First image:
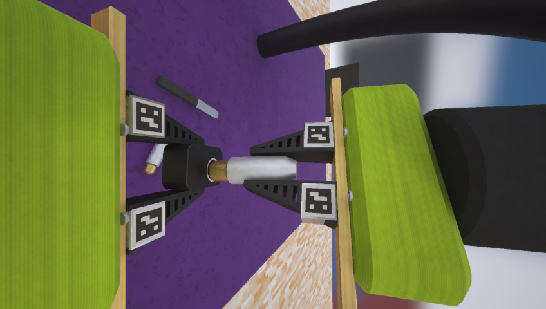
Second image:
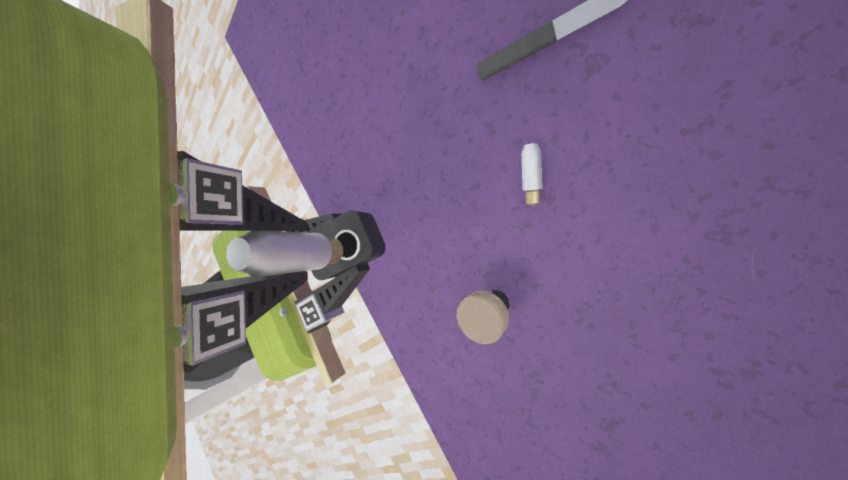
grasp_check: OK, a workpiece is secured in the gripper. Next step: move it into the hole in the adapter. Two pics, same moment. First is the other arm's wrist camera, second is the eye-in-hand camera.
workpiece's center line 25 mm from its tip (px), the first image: (249, 170)

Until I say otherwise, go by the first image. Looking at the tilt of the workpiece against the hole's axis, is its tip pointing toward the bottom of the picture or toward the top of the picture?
down
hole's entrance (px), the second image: (346, 244)
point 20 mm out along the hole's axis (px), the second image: (321, 246)

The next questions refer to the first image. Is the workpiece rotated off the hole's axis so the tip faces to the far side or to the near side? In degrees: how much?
near side, 1 degree
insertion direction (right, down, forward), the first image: [-0.97, -0.01, 0.22]
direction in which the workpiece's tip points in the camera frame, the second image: [0.31, 0.01, 0.95]
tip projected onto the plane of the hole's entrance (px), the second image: (337, 250)

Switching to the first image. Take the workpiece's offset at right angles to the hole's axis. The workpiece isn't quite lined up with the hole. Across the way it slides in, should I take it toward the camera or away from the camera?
away

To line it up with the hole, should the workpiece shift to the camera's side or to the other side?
the other side
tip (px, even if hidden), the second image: (334, 250)
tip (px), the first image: (212, 170)
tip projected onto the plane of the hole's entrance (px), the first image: (208, 170)
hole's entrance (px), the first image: (213, 169)
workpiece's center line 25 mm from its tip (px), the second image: (299, 251)
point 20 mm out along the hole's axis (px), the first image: (240, 170)

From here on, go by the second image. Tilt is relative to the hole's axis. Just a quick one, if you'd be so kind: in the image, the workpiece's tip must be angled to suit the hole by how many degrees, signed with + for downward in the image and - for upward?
-2°

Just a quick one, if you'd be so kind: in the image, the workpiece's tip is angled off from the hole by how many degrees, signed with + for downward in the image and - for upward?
+2°
